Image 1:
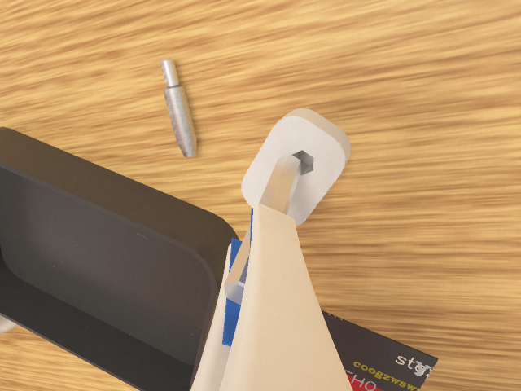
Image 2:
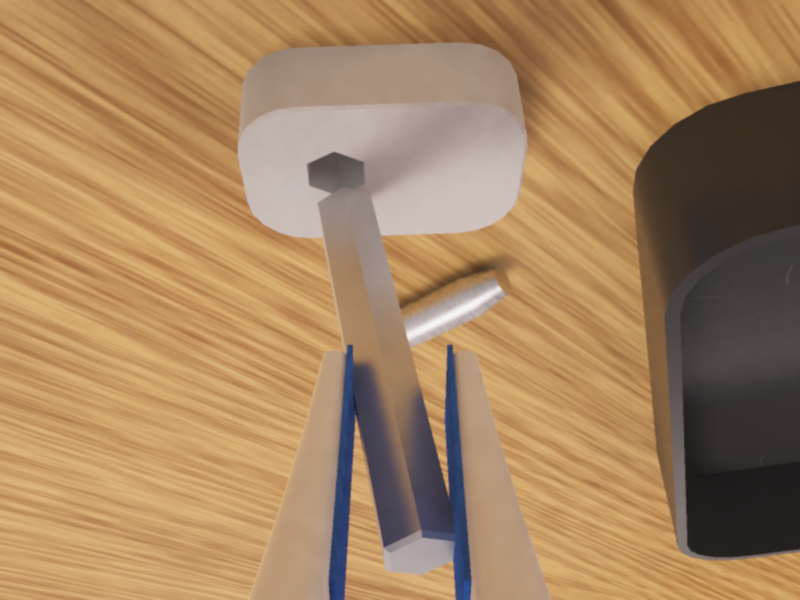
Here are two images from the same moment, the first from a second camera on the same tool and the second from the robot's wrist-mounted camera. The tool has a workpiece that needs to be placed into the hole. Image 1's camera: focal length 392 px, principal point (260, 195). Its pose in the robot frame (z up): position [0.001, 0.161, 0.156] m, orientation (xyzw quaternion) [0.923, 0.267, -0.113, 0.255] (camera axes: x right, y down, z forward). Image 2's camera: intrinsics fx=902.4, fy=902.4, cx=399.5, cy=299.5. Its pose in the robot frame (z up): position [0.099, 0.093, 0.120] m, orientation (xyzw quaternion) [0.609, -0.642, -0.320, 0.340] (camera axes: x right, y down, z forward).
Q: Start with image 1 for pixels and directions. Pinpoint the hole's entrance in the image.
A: (301, 163)

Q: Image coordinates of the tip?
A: (289, 164)

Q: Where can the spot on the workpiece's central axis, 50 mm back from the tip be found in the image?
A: (250, 268)

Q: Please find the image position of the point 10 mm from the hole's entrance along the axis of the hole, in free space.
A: (294, 173)

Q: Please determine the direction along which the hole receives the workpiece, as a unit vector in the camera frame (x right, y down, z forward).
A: [0.34, -0.41, 0.84]

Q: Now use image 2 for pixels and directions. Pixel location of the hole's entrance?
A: (336, 174)

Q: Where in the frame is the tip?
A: (344, 208)

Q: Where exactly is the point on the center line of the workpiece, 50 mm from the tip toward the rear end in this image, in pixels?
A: (406, 487)

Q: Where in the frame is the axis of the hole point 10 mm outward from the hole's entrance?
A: (336, 225)

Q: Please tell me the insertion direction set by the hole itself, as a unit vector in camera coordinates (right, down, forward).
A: [-0.05, -0.82, 0.56]

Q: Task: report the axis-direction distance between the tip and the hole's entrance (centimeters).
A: 0.41 cm

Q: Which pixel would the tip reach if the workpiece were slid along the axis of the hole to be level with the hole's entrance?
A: (344, 188)

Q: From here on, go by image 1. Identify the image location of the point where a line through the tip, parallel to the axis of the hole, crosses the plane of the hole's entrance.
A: (293, 160)

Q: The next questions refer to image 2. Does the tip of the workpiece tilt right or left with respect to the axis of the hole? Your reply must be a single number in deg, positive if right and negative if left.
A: -8

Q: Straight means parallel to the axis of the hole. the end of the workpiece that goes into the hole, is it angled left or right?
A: left

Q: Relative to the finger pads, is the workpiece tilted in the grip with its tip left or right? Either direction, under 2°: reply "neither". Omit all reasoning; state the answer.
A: left

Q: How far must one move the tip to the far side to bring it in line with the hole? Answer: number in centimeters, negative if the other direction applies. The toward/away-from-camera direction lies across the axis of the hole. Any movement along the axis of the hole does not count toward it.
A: -0.32

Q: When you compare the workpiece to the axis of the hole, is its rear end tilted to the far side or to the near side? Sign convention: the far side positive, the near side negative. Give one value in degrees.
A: -10

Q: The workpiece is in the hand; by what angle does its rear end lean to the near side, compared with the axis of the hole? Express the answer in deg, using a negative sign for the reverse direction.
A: 10

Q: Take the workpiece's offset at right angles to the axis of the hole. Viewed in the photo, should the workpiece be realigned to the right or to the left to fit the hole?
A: Left

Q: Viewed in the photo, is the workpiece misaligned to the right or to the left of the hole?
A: Right

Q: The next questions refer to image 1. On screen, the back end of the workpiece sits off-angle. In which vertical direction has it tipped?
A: Down

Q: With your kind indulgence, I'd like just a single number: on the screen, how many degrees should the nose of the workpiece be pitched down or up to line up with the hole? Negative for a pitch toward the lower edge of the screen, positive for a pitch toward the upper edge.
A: -12°
